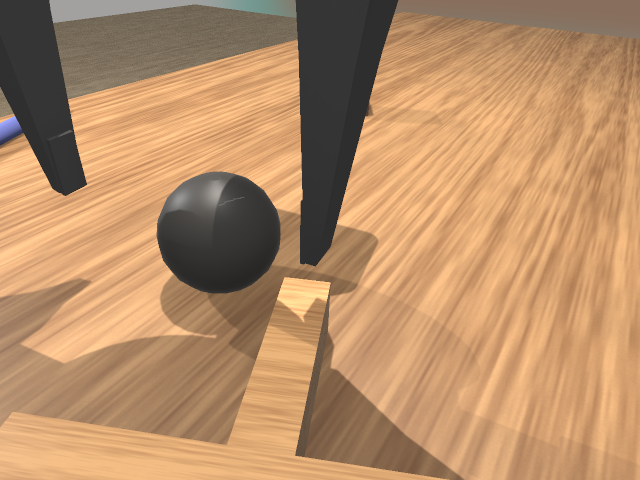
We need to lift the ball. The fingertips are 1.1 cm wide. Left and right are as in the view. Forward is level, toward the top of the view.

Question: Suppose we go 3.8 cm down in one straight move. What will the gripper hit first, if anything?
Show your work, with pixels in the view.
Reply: Path of the gripper's tip: [181, 220] to [193, 302]
Height above the table: 3.9 cm to 0.2 cm
After 1.7 cm, a finger hits the T-shaped wooden part at [315, 288].
Answer: The T-shaped wooden part
